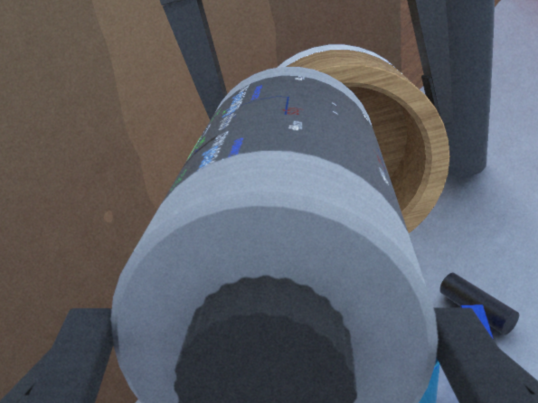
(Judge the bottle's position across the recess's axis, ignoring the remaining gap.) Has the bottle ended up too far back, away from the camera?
No

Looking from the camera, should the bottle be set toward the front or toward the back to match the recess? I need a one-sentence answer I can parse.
It should be set toward the back.

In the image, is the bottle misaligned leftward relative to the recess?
Yes

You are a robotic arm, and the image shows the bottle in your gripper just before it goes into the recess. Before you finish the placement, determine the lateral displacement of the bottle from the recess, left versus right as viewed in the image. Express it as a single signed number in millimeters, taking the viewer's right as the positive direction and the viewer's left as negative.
-19.5 mm

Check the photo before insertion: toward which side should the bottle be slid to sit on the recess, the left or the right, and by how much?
The right, 19.5 mm

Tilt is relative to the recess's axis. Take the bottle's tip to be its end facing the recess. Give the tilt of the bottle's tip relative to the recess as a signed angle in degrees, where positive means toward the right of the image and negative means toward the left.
+4°

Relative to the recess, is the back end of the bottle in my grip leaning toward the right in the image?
No

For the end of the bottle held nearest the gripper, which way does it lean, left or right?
left
